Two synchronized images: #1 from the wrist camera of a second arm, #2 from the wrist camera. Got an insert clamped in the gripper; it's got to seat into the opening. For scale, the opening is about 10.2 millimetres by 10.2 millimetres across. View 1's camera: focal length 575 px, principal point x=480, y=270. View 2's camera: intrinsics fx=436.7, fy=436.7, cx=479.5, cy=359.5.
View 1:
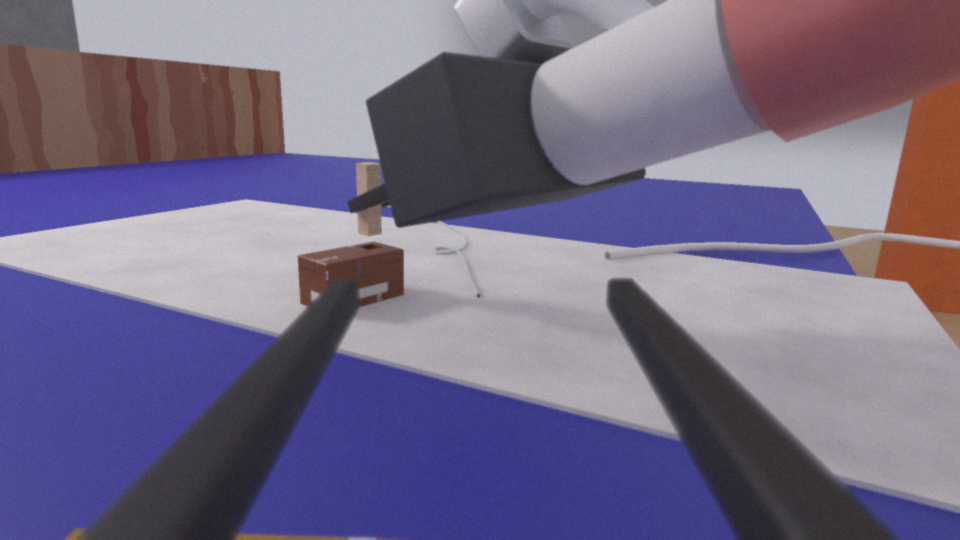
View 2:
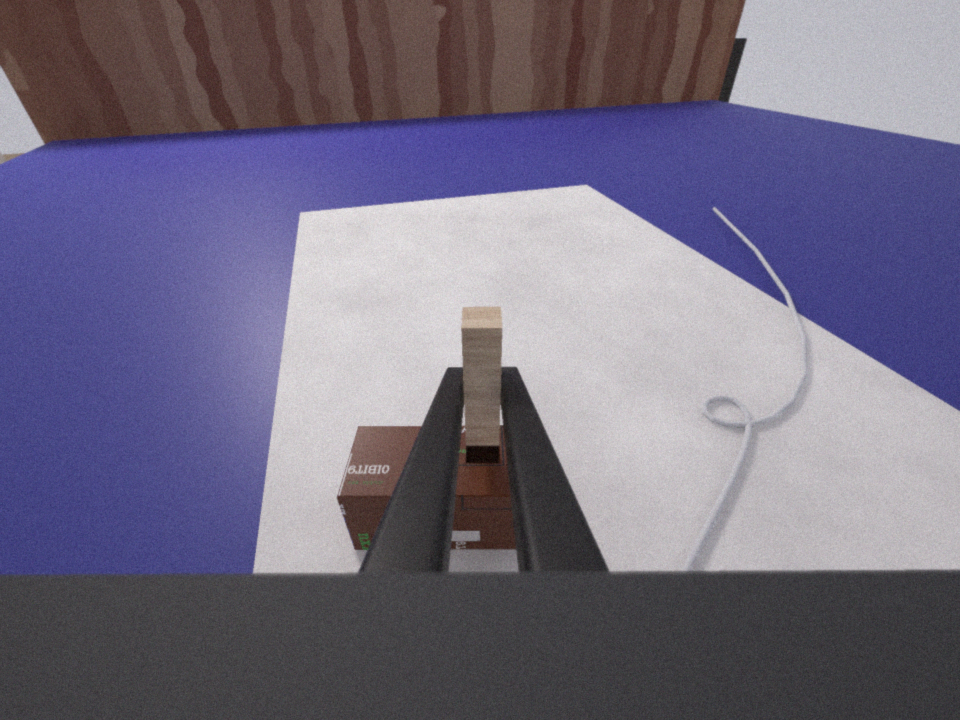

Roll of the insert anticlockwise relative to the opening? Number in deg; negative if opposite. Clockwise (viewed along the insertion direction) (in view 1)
0
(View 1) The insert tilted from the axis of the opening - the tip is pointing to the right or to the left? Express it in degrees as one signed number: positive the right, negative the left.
0
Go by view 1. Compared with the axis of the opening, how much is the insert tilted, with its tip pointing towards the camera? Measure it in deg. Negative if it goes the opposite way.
0
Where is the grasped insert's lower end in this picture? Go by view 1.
x=370, y=234
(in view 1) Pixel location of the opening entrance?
x=370, y=246
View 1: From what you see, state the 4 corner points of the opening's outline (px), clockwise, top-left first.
x=357, y=246, x=372, y=243, x=383, y=247, x=368, y=249
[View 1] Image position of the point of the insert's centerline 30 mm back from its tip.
x=368, y=180
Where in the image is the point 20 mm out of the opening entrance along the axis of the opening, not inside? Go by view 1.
x=369, y=211
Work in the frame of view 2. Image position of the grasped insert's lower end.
x=482, y=432
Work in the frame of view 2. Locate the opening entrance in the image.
x=482, y=449
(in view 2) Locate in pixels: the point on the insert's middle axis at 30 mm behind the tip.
x=481, y=348
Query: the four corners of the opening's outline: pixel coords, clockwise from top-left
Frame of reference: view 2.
x=466, y=437, x=499, y=436, x=500, y=463, x=465, y=463
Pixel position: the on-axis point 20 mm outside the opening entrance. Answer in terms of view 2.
x=482, y=400
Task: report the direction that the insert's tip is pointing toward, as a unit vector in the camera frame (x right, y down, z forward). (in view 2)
[0.01, 0.79, 0.61]
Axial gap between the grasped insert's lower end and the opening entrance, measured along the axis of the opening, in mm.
7 mm
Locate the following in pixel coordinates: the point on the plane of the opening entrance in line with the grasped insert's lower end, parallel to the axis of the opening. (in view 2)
x=482, y=450
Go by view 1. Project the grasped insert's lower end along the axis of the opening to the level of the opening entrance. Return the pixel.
x=370, y=246
